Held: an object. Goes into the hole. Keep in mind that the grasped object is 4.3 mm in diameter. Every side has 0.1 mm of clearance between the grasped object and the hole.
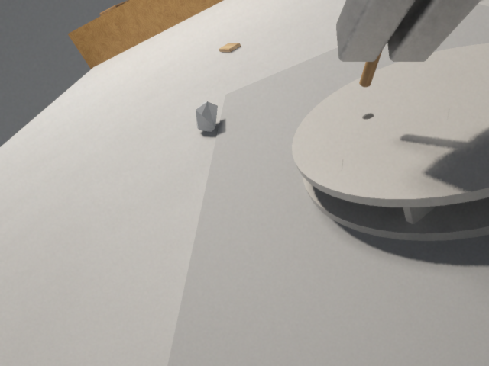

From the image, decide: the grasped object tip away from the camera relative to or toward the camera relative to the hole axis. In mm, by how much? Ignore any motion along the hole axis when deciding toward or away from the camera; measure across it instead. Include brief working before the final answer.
Leading end at (364, 85), hole at (368, 116)
Gap along the axis ≈ 20.1 mm
Pushed straight in, it lands at (375, 128)
Its miss has a component of 13.6 px toward the camera
Scale that way ≈ 1.11 px/mm
Offset = 13.6 / 1.11 = 12.3 mm
So: 12.3 mm toward
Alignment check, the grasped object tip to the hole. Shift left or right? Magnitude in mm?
1.6 mm left
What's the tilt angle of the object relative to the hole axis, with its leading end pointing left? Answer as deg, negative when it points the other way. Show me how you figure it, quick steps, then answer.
Leading end at (364, 85)
10 mm back along its center line: (372, 62)
If it were straight, that would be at (358, 61)
The difference has a component of 13.0 px right
At about 2.94 px/mm, that's 13.0 / 2.94 = 4.4 mm
Its tail end leans asin(4.4 / 10) = 26° that way, so its leading end points left
So: 26
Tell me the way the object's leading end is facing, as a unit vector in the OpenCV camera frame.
[0.00, 0.64, 0.77]
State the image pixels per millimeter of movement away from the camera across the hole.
1.0
